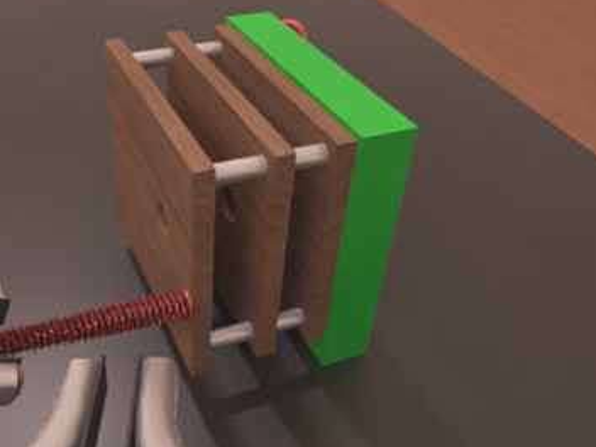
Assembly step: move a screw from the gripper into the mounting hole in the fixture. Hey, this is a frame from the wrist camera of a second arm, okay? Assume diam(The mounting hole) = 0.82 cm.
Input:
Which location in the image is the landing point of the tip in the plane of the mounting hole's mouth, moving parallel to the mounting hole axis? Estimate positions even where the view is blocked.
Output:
(189, 303)
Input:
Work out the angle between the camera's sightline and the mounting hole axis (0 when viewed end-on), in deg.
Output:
76°
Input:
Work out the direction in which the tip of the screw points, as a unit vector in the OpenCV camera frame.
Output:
[0.95, -0.17, 0.27]
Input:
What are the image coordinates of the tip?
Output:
(188, 303)
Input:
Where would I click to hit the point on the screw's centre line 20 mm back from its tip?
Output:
(109, 320)
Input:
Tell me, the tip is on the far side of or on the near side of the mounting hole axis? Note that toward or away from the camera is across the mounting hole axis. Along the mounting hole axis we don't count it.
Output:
Near side
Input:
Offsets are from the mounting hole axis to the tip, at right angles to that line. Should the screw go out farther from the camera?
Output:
Yes
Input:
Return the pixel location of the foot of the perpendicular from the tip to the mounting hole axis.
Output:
(160, 218)
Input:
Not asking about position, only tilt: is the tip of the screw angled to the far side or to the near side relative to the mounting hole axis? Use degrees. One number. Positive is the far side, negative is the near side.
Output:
-1
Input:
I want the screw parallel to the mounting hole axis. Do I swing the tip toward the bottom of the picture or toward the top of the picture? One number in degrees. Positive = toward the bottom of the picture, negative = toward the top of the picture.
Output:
-2
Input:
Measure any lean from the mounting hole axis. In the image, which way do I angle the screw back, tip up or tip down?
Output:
Tip up
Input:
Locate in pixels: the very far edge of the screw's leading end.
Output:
(185, 303)
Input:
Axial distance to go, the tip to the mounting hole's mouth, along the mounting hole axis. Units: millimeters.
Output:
0.3 mm
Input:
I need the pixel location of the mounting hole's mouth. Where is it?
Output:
(161, 218)
